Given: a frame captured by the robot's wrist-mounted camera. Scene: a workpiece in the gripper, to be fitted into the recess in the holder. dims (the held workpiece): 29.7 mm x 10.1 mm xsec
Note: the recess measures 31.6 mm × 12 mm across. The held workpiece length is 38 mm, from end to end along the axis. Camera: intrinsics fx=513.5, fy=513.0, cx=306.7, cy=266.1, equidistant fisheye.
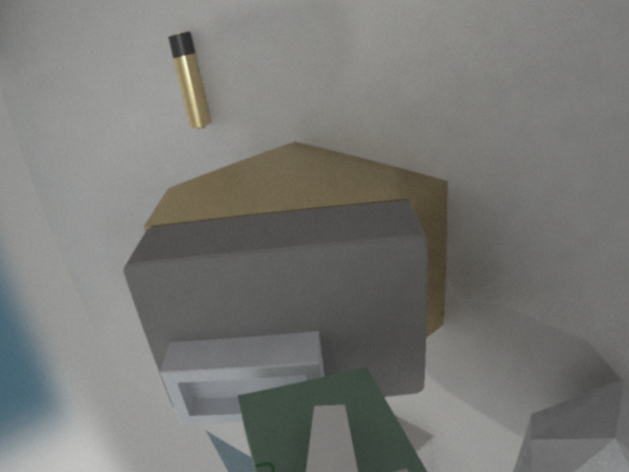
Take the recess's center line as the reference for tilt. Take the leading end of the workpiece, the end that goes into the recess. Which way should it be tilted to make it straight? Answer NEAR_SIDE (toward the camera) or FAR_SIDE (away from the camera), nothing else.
NEAR_SIDE
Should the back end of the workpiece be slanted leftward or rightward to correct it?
It should be slanted leftward.
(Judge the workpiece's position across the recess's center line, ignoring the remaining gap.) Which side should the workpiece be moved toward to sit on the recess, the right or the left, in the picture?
left
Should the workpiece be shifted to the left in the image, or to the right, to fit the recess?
It should be shifted to the left.
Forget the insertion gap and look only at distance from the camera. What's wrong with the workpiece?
Too close to the camera.
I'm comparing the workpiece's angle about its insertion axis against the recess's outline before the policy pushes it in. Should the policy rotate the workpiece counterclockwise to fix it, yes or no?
Yes.
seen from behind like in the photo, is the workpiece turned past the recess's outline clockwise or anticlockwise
clockwise
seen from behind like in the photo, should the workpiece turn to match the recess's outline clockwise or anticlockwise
anticlockwise
